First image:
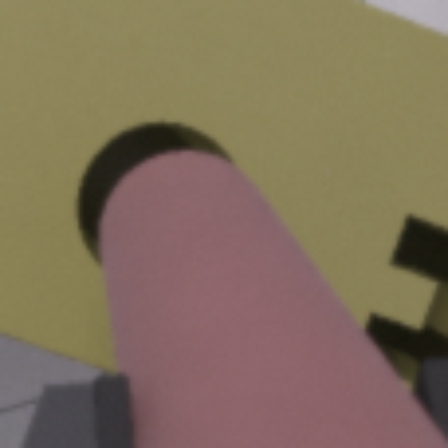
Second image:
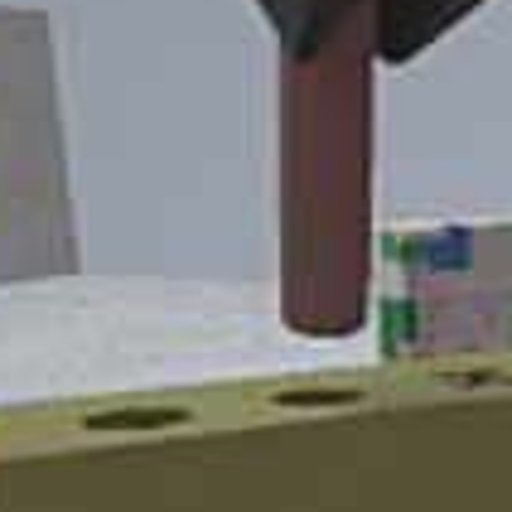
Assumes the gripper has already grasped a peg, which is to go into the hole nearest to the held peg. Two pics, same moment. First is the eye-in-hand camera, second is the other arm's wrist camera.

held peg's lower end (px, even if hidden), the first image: (184, 233)
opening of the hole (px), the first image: (161, 207)
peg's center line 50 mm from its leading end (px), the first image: (245, 382)
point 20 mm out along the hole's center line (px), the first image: (177, 221)
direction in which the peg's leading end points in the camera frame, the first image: [-0.09, -0.22, 0.97]
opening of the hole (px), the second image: (319, 396)
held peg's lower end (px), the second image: (324, 329)
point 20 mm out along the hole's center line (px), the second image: (312, 302)
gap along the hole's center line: 14 mm
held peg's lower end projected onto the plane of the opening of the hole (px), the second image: (329, 397)
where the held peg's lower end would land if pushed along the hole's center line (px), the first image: (172, 222)
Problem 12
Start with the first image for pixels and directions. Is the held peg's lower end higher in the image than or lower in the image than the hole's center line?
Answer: lower
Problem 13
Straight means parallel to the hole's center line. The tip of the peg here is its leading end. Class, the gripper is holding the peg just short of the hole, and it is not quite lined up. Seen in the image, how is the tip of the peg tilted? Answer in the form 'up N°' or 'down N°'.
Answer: up 7.6°
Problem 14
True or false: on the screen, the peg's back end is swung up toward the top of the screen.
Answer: False
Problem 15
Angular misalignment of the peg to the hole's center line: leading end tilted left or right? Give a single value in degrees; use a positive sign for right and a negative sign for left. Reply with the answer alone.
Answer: 0.4
